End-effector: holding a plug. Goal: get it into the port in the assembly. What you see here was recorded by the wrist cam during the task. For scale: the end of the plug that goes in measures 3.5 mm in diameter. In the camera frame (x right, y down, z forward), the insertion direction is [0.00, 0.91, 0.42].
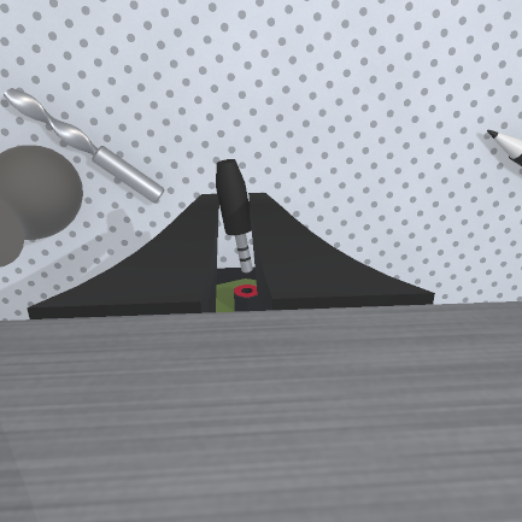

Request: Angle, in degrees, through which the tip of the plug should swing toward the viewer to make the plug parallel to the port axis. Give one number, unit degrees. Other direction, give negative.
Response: -1.3
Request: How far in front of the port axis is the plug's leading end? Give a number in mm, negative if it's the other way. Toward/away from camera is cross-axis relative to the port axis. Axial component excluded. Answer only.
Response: -1
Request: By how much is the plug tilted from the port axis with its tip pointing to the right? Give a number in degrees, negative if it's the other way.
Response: 9.1
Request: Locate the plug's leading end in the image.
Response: [247, 271]
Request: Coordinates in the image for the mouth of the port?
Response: [246, 290]
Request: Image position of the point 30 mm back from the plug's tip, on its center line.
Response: [229, 178]
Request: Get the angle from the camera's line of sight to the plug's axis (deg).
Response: 65.2°
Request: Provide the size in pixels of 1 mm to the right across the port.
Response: 3.1
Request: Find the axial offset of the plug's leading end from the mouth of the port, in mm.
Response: 7 mm
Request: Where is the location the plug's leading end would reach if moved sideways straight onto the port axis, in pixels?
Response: [246, 272]
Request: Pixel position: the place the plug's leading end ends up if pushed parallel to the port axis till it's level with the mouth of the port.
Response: [247, 289]
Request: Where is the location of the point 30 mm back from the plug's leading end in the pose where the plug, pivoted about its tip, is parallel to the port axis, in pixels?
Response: [245, 177]
